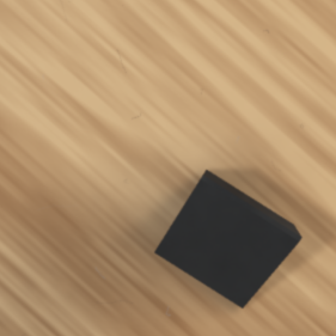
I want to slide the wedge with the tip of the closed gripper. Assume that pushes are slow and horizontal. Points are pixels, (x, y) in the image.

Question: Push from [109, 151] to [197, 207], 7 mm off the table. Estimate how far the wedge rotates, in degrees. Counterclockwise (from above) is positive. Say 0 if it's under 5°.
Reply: 0
